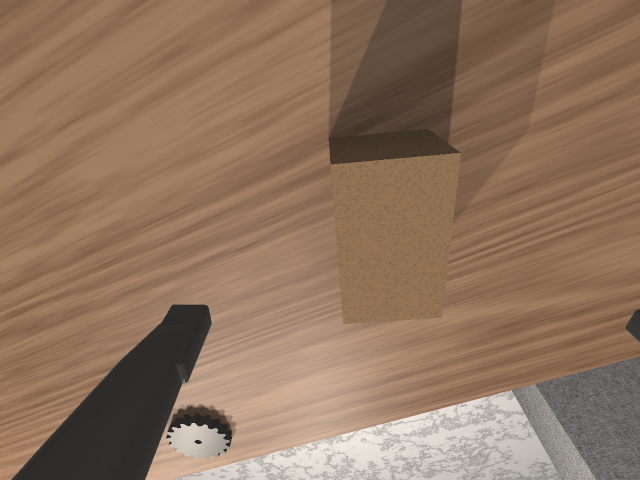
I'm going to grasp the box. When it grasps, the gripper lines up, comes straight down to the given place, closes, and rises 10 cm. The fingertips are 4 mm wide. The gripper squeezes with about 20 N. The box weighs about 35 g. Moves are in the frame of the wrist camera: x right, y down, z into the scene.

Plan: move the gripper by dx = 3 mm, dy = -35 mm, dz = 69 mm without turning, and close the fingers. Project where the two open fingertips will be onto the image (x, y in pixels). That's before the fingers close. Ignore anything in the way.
(266, 205) and (498, 208)

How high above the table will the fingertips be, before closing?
12 mm

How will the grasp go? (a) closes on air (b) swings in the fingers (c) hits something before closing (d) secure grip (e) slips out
d
